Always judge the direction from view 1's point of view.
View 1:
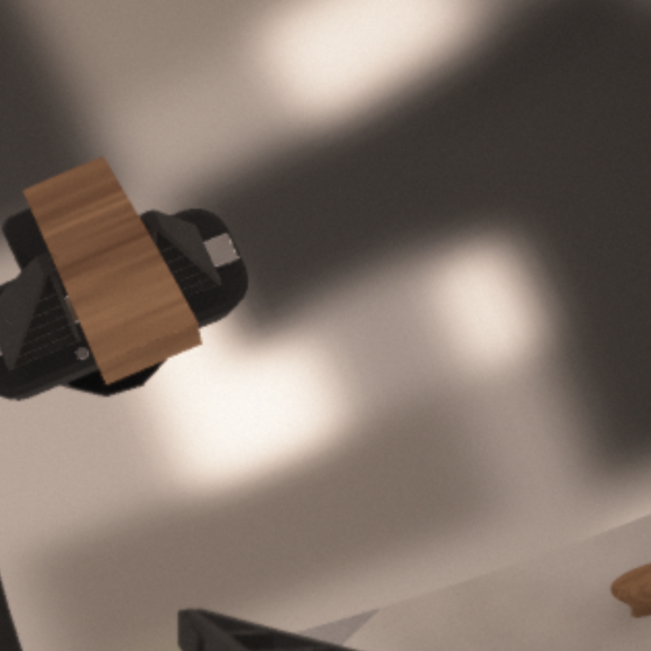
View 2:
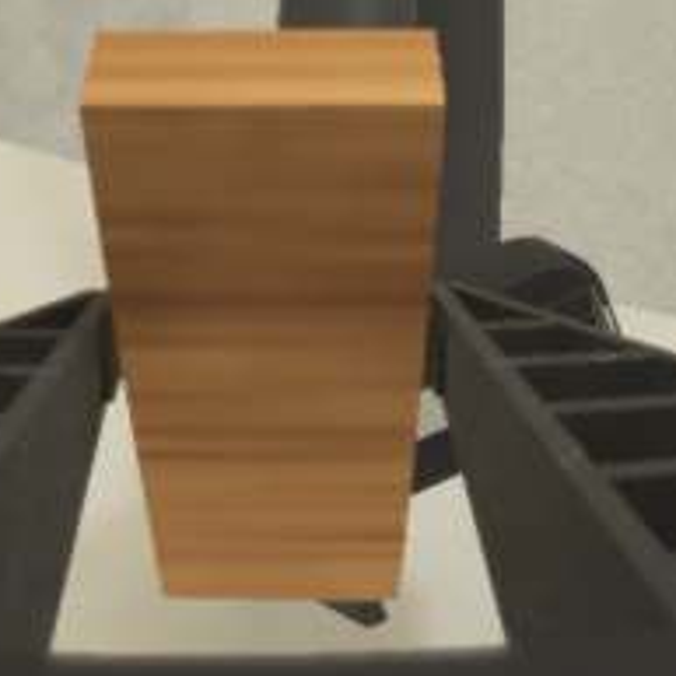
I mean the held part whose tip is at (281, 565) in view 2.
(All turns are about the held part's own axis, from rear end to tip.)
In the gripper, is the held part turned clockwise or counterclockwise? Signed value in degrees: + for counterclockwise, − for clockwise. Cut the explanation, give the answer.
2

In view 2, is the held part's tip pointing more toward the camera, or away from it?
away
